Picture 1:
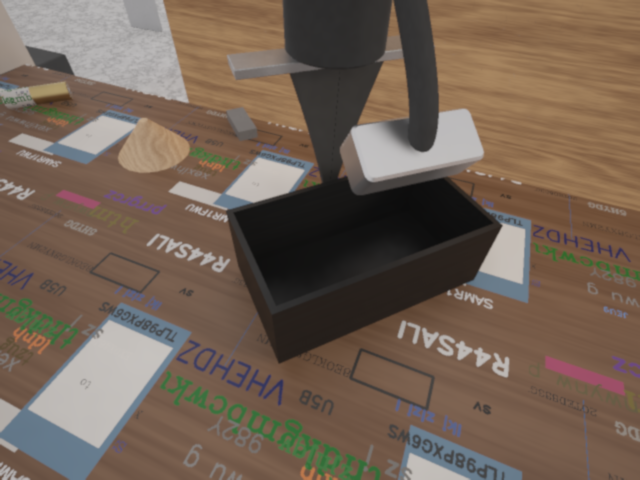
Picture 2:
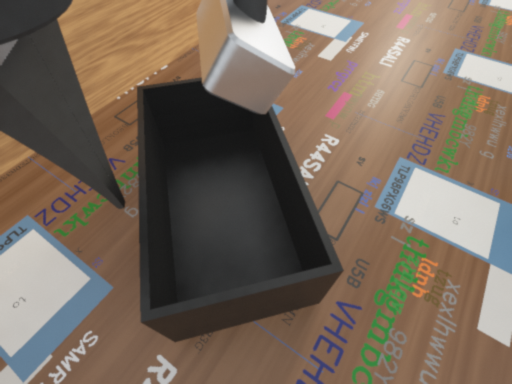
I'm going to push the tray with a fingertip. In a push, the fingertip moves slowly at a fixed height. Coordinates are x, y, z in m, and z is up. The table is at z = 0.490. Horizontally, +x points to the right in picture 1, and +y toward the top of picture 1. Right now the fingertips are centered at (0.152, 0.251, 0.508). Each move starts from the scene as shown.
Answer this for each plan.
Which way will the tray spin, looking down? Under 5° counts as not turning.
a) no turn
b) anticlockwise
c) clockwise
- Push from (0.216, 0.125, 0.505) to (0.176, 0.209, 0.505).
b
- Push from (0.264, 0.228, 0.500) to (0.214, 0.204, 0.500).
a
